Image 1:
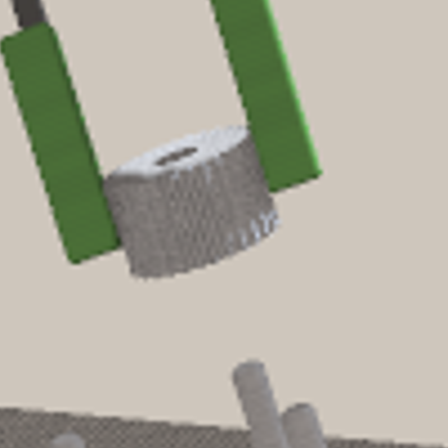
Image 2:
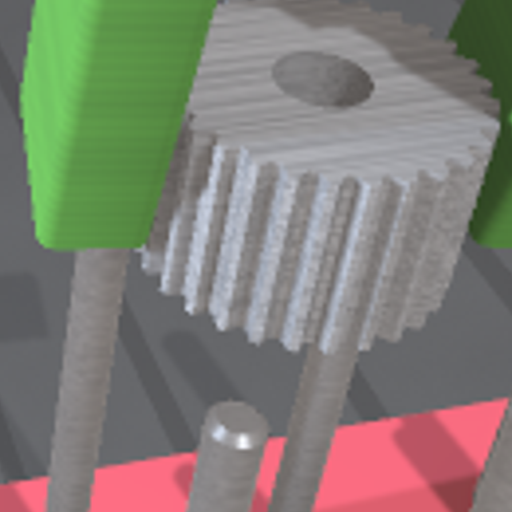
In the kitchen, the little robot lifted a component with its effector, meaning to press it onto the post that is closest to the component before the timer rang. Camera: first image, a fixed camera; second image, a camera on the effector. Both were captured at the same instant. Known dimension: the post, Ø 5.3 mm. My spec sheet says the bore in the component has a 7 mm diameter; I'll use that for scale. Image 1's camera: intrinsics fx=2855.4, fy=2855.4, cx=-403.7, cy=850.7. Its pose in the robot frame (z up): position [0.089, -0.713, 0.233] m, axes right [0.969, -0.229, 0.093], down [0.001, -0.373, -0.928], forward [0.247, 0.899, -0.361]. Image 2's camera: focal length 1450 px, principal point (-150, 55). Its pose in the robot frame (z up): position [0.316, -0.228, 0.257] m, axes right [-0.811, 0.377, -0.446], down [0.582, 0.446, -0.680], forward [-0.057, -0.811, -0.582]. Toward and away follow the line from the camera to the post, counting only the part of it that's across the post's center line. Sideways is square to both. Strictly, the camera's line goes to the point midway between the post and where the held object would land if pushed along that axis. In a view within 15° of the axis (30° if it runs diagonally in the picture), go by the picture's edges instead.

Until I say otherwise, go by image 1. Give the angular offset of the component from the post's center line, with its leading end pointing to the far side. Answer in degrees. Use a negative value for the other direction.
-0.1
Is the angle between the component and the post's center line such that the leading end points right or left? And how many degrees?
Left, 0.1°
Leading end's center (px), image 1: (205, 247)
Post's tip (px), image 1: (245, 365)
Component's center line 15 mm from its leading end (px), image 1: (175, 156)
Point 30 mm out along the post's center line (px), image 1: (188, 187)
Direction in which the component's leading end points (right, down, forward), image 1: [0.37, 0.86, 0.35]
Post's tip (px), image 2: (238, 418)
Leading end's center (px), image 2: (285, 239)
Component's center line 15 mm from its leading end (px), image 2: (322, 79)
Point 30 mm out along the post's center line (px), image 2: (303, 135)
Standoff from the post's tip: 0.0201 m
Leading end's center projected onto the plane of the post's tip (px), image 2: (243, 419)
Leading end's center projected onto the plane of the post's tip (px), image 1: (243, 366)
